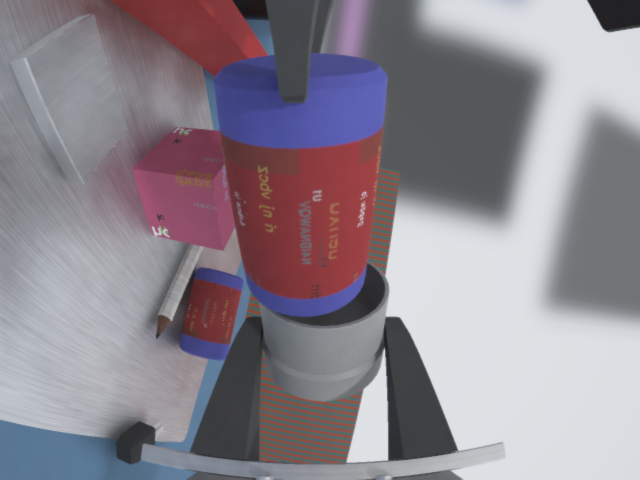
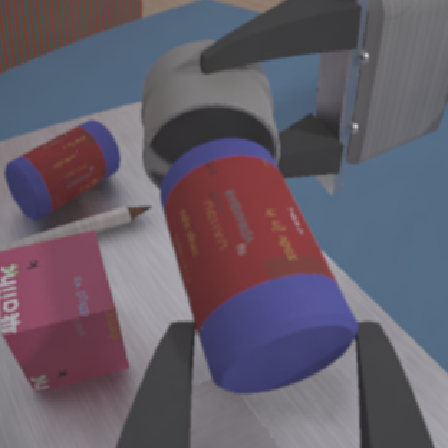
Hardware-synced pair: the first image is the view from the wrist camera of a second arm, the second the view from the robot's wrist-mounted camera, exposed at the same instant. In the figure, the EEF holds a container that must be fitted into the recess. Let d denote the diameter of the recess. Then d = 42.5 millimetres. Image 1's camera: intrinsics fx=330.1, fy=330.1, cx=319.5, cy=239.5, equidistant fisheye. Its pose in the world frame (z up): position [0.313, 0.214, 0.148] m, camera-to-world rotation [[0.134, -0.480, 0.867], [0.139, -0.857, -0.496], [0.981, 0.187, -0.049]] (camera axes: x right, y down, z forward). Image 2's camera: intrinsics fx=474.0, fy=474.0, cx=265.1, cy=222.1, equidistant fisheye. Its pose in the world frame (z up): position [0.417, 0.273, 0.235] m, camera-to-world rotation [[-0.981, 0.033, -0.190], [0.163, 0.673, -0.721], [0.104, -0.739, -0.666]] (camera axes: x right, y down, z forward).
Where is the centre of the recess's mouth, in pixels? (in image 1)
(323, 283)
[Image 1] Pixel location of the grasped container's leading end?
(305, 273)
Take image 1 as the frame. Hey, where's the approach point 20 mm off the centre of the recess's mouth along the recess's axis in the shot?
(324, 231)
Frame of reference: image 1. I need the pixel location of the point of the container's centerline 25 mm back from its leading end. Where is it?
(303, 211)
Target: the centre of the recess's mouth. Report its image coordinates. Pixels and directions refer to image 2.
(211, 158)
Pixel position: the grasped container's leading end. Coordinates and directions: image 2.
(217, 182)
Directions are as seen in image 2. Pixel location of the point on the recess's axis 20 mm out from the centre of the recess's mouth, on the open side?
(216, 204)
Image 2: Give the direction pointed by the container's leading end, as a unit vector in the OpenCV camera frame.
[-0.33, -0.73, 0.60]
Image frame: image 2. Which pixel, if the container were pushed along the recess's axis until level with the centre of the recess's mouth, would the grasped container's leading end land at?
(216, 171)
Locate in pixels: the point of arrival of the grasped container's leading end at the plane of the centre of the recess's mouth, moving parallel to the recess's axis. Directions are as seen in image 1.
(305, 285)
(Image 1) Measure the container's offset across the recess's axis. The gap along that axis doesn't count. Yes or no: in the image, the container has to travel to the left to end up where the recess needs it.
No
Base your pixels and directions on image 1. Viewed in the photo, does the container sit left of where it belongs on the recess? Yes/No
Yes
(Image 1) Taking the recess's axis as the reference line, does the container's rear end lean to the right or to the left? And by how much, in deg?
0°
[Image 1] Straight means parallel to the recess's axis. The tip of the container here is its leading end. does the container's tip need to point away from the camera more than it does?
no
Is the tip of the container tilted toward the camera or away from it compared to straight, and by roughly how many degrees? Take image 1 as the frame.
Away from the camera, 11°
